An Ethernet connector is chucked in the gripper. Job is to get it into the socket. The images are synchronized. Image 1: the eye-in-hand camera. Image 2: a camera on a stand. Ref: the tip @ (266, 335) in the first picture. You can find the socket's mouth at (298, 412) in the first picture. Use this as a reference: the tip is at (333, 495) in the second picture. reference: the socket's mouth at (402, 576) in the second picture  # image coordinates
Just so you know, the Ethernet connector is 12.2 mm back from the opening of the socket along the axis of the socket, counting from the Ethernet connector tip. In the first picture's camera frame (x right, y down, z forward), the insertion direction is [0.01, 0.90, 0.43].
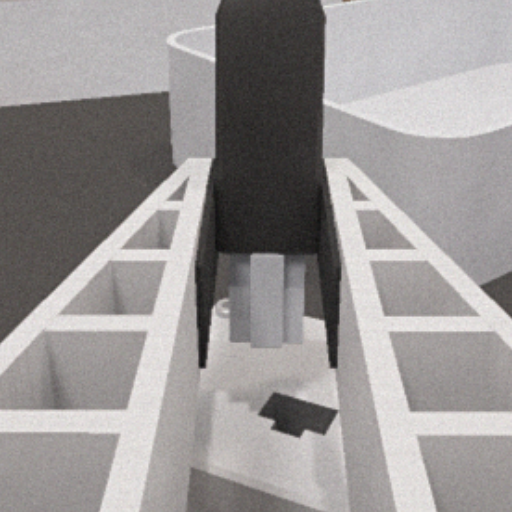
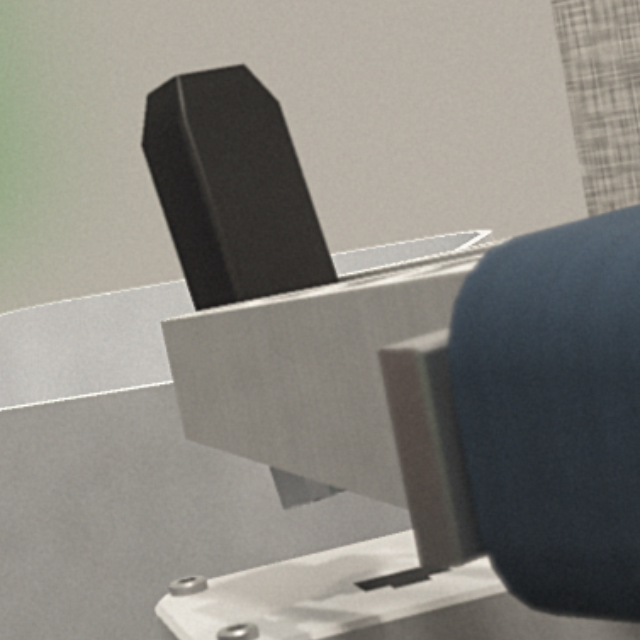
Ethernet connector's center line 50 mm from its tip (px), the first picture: (270, 16)
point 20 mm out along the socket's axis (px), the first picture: (300, 307)
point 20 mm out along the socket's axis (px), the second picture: (372, 426)
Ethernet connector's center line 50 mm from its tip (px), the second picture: (210, 124)
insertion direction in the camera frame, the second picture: [0.19, 0.97, 0.18]
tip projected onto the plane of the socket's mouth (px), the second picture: (352, 586)
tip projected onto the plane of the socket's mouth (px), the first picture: (266, 397)

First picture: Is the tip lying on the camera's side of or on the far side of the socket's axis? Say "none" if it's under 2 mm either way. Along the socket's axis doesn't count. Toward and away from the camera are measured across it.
far side

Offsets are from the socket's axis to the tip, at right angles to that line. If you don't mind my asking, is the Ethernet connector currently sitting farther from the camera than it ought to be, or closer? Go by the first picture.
farther

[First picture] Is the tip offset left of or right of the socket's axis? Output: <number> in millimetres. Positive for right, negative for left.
-5.3

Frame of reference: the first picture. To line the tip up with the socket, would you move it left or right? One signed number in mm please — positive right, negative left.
5.3

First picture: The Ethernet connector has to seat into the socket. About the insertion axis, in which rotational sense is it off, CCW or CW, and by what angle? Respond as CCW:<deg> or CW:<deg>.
CCW:24

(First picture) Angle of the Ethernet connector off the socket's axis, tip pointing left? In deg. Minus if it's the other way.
1

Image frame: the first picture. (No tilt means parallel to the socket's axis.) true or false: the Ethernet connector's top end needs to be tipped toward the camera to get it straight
true

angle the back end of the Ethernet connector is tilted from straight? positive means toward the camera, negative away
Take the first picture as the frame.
-13°

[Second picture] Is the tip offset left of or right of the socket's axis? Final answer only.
left

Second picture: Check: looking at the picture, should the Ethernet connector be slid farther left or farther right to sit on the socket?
Farther right
